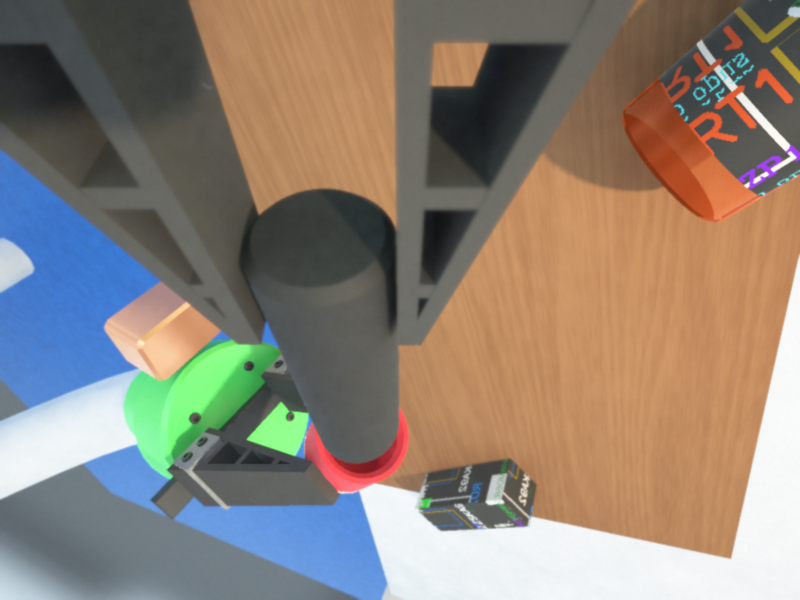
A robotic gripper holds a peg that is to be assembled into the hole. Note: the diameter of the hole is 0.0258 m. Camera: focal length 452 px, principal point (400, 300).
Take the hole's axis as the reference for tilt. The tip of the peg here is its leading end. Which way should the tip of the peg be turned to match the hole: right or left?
Left

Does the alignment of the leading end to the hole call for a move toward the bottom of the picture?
No

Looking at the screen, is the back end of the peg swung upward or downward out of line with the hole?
upward

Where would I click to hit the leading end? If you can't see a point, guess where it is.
(359, 423)

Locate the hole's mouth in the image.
(363, 432)

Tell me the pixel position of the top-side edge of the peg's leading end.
(360, 392)

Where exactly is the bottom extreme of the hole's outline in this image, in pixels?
(362, 472)

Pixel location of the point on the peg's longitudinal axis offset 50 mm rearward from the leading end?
(342, 345)

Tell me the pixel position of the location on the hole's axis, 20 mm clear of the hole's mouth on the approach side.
(381, 417)

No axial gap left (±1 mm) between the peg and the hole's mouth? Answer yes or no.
No

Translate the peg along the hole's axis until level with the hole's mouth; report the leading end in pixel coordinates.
(348, 433)

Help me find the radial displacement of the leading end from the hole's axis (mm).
5.3 mm
